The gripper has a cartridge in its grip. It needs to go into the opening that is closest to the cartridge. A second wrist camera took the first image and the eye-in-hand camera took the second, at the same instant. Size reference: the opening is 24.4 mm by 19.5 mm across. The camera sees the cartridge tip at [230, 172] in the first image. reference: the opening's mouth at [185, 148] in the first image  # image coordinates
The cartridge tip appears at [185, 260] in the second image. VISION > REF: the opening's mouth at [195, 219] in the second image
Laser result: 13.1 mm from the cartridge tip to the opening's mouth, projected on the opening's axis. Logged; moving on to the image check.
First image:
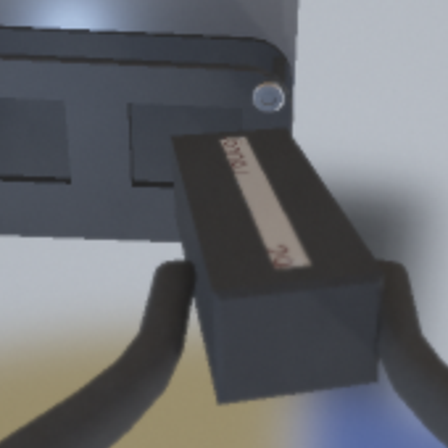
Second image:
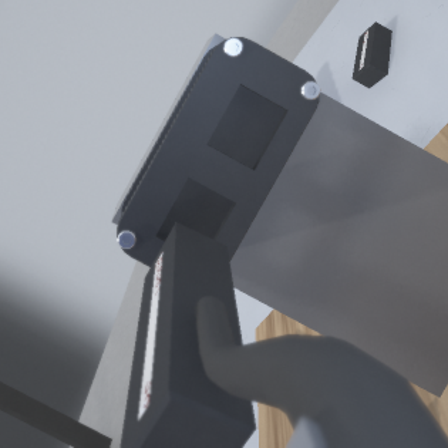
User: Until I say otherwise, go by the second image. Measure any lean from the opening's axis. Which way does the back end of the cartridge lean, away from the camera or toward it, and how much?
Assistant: Away from the camera, 11 degrees.
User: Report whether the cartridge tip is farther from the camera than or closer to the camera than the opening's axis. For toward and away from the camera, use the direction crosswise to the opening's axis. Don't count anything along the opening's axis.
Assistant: farther
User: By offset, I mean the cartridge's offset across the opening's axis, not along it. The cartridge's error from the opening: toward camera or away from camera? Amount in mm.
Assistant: Away from camera, 8.0 mm.
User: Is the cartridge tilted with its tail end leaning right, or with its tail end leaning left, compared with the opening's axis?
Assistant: left
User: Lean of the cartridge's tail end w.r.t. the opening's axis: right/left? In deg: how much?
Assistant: 7° left
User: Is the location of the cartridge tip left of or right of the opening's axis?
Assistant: left
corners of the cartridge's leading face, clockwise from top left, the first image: [175, 138], [281, 130], [281, 204], [179, 214]
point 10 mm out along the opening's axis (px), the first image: [180, 166]
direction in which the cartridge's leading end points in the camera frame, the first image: [-0.22, -0.41, 0.88]
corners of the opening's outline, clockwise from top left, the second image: [188, 177], [236, 203], [203, 262], [155, 236]
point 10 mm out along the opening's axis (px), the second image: [198, 229]
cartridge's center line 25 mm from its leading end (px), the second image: [185, 314]
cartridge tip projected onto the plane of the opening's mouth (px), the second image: [182, 245]
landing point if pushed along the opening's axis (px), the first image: [233, 148]
